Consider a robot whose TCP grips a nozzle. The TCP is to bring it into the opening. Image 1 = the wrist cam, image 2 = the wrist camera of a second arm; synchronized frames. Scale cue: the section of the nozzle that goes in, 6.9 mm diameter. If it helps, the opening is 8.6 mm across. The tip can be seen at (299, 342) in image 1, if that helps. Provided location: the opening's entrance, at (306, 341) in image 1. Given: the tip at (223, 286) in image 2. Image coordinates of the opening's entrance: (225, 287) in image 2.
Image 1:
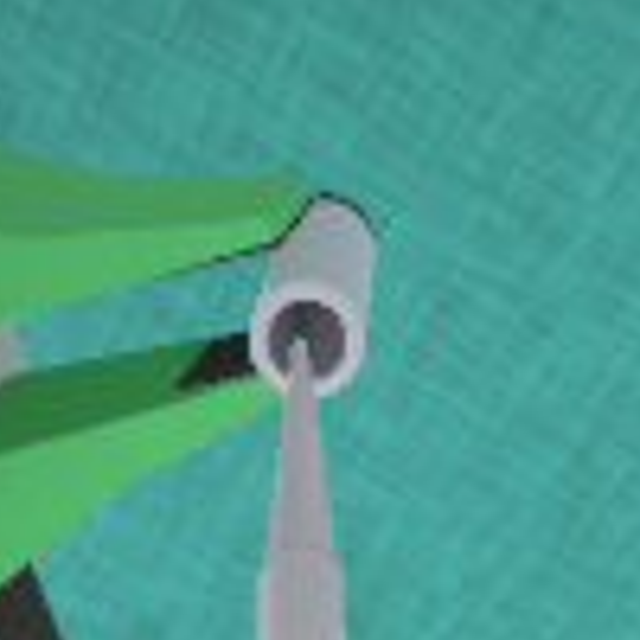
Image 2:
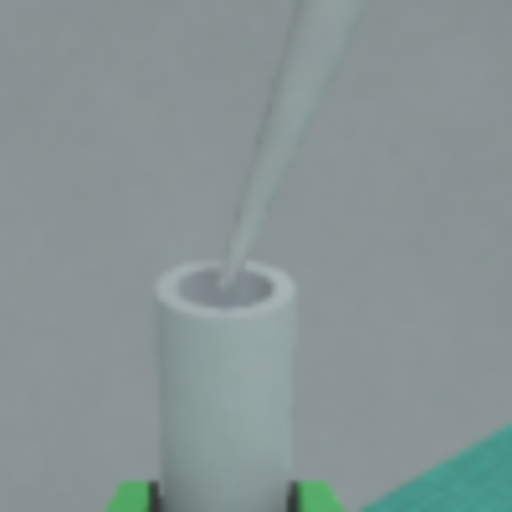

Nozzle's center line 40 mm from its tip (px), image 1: (301, 604)
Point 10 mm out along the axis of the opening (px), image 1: (300, 370)
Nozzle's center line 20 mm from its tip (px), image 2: (308, 63)
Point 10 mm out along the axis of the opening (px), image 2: (226, 175)
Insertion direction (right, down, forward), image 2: [0.00, 0.82, 0.58]
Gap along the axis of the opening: 0.4 mm
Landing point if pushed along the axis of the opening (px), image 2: (223, 290)
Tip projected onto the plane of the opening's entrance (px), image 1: (300, 341)

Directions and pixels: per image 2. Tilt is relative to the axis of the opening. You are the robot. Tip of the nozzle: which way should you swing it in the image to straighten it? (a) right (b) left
a

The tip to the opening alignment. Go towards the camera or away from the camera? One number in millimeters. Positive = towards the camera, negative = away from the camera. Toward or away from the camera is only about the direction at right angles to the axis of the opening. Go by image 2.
-0.7

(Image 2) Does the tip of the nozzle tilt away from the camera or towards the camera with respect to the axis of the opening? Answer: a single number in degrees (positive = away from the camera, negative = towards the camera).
1

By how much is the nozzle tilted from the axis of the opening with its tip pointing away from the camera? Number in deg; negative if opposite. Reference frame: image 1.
-17

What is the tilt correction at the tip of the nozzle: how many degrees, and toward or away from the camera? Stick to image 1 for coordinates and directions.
17° away from the camera
